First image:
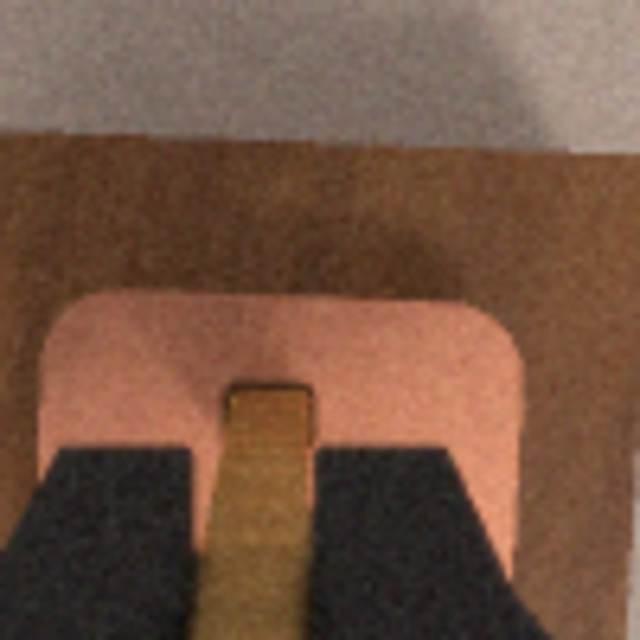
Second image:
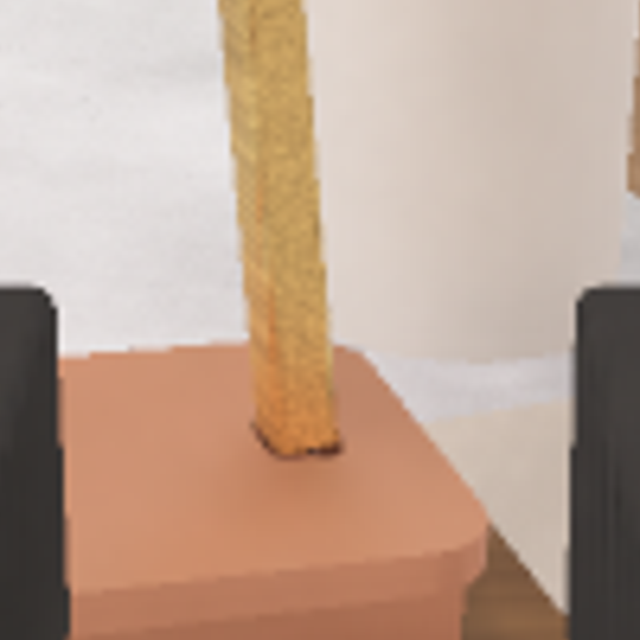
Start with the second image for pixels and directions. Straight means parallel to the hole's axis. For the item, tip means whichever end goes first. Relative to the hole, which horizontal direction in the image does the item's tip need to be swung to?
Left

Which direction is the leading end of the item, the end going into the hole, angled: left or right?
right

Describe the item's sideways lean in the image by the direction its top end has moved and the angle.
Left, 6°

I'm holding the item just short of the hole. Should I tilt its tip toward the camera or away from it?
Toward the camera.
